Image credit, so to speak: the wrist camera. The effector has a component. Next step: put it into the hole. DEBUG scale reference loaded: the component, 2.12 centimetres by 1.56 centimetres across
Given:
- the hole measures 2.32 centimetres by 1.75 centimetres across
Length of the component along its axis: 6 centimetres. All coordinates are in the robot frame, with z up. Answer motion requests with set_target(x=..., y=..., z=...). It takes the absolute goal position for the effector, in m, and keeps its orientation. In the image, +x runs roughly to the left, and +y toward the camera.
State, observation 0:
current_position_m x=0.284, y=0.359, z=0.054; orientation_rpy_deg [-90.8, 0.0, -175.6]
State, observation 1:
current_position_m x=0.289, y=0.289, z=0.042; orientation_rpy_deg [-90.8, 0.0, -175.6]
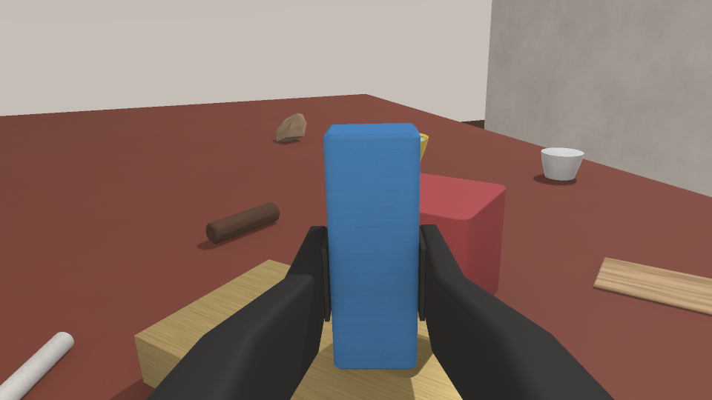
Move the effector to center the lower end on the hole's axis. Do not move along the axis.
set_target(x=0.286, y=0.286, z=0.042)

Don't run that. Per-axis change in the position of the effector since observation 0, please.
x=0.005, y=-0.070, z=-0.012
